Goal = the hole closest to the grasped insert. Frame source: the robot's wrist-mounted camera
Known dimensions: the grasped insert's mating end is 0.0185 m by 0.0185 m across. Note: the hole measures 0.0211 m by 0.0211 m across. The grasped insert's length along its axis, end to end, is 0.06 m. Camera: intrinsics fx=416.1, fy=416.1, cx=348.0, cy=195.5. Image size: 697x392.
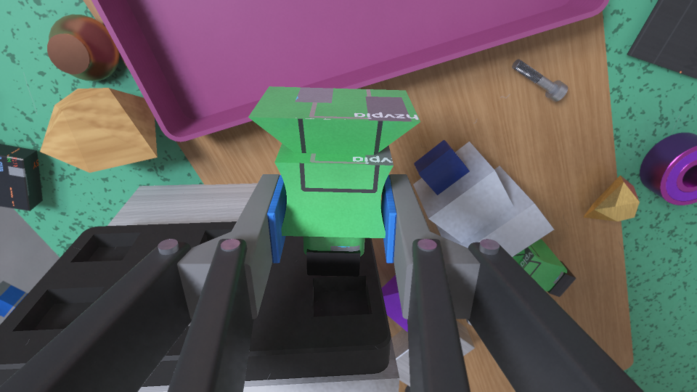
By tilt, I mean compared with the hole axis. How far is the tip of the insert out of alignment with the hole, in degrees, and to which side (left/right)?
2 degrees, left
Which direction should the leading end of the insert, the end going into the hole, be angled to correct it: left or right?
right
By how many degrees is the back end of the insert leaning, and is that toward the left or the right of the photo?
2°, toward the right.
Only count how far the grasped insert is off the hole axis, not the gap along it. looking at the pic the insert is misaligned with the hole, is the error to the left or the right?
to the left
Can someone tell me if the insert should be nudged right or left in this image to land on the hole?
It should be nudged right.
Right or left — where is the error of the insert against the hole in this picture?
Left
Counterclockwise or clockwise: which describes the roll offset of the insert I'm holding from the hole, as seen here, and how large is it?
Clockwise, 4°.
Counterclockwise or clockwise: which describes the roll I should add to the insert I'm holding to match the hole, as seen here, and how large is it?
Counterclockwise, 4°.
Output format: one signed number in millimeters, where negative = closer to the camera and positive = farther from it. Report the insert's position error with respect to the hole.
6.1
